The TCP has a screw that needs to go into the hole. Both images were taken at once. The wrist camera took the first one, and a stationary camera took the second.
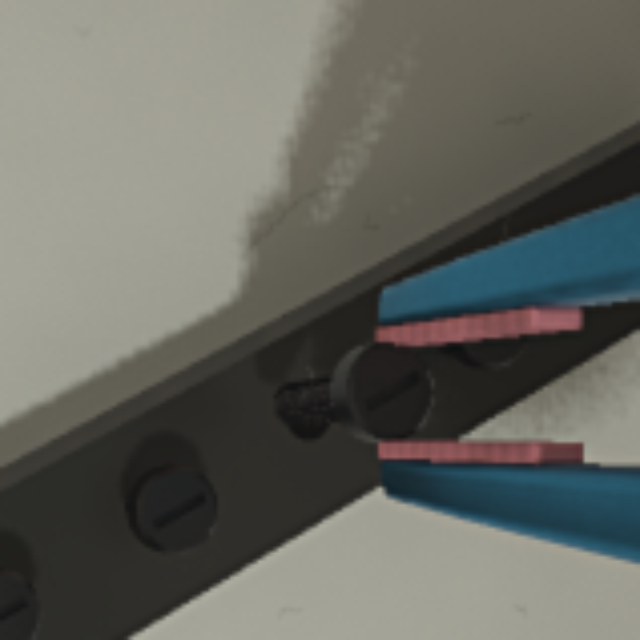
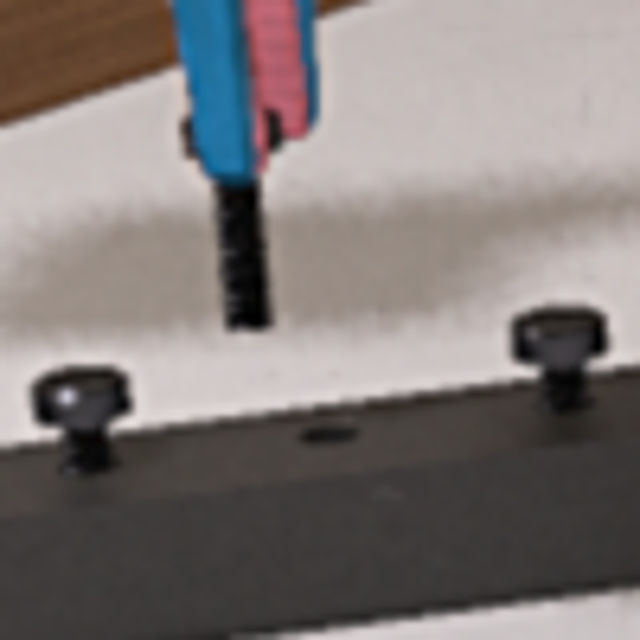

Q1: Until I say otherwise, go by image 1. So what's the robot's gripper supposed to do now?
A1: Swing the screw's rear end 2 degrees down in the image, pivoting on its leading end. Move the screw 1 mm down in the image and 7 mm away from the camera. Then slide it straight in.
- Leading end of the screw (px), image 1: (292, 404)
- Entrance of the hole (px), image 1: (308, 415)
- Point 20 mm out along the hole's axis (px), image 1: (399, 413)
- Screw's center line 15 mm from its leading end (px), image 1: (363, 394)
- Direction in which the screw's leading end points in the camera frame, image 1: [-0.33, 0.05, 0.94]
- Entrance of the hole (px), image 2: (328, 435)
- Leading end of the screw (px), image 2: (249, 327)
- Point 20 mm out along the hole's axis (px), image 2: (307, 230)
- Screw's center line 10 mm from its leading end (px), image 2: (240, 224)
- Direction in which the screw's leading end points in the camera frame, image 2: [0.05, 0.95, 0.31]
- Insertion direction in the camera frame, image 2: [0.07, 0.94, 0.35]
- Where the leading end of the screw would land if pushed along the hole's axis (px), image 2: (260, 429)
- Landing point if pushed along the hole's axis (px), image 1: (252, 405)
